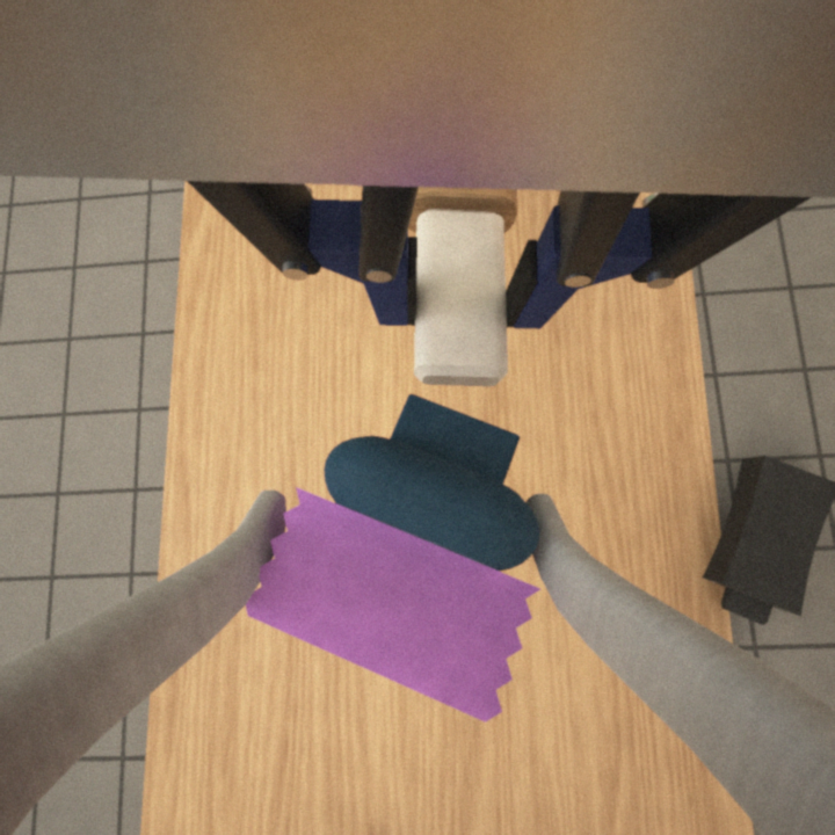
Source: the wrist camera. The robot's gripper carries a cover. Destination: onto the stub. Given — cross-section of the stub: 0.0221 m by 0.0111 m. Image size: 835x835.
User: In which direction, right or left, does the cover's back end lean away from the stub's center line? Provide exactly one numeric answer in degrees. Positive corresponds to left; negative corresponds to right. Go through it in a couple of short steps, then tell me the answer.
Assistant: Leading end at [461, 423]
50 mm back along its center line: [377, 634]
If it were straight, that would be at [463, 652]
The difference has a component of 84.4 px left
At about 4.72 px/mm, that's 84.4 / 4.72 = 17.9 mm
Its back end leans asin(17.9 / 50) = 21° that way, so its leading end points right
Final answer: 21
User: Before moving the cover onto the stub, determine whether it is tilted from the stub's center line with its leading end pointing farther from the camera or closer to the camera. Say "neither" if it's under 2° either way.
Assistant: Farther
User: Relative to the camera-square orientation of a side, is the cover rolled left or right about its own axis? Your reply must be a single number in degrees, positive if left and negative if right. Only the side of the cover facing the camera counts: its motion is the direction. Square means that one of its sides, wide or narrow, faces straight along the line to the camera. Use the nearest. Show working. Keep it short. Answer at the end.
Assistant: Across its leading end, its midline runs from [409, 402] to [515, 443]
Square to the camera, that would run from [409, 402] to [514, 444]
So it's rolled about 1° left
Final answer: 1
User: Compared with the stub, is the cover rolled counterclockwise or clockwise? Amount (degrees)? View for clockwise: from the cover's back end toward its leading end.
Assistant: 3° counterclockwise
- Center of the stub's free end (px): [460, 381]
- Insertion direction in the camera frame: [0.01, -0.97, 0.25]
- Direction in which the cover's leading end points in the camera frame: [0.38, -0.89, 0.27]
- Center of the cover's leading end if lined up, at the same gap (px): [460, 422]
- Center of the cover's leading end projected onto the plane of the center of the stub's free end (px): [461, 382]
